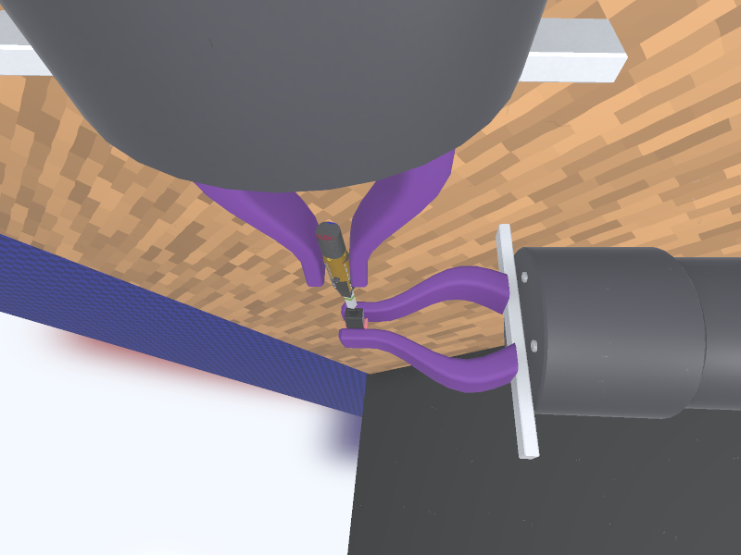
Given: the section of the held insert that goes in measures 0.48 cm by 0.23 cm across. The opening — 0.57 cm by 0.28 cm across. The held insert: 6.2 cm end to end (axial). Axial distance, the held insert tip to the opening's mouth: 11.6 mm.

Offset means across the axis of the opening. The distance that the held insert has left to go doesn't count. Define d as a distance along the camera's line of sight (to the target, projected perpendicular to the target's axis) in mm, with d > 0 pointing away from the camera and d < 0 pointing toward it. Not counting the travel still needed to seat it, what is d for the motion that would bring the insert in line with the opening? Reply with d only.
1.6
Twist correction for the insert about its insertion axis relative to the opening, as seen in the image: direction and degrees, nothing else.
counterclockwise 12°
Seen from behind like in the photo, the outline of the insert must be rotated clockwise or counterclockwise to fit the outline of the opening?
counterclockwise
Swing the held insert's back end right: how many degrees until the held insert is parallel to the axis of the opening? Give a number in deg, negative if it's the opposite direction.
+3
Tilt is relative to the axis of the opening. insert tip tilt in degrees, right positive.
3
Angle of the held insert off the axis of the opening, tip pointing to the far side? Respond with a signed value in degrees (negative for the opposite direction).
+1
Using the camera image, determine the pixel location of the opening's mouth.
(353, 312)
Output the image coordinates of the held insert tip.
(351, 306)
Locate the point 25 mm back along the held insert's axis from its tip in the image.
(343, 281)
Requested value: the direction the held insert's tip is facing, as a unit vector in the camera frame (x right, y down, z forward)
[0.07, 0.47, 0.88]
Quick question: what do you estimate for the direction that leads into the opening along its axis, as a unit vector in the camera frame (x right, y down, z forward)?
[0.02, 0.49, 0.87]
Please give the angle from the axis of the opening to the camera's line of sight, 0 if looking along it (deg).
24
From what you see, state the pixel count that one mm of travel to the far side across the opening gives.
1.9
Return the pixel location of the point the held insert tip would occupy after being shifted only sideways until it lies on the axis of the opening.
(351, 302)
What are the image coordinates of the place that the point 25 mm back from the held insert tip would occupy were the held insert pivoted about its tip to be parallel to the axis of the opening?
(346, 280)
